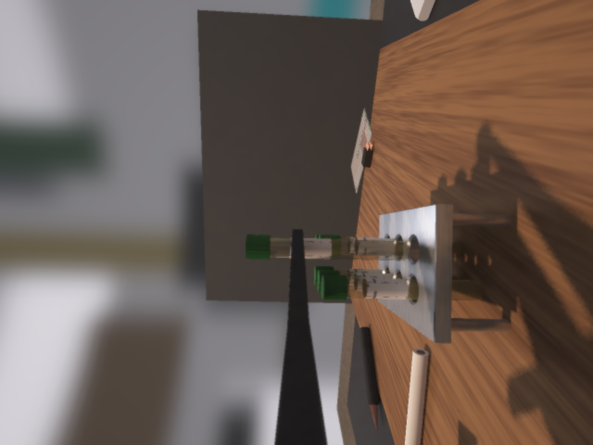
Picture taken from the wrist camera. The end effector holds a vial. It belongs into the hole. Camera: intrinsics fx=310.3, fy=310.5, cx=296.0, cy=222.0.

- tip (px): x=409, y=251
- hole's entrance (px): x=412, y=249
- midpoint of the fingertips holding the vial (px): x=296, y=241
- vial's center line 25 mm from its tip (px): x=353, y=249
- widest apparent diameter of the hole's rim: 26 px
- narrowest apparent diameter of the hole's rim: 11 px
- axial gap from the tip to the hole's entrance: 1.8 mm
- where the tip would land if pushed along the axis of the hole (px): x=413, y=251

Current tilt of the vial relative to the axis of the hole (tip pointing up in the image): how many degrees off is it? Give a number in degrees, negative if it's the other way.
0

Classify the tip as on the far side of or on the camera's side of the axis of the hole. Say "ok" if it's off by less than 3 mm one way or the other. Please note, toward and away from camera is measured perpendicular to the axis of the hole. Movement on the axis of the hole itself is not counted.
ok

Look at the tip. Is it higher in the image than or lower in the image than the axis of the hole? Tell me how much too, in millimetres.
0.8 mm lower

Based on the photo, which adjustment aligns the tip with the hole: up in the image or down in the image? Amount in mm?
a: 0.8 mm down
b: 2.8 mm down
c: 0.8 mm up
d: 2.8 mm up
c
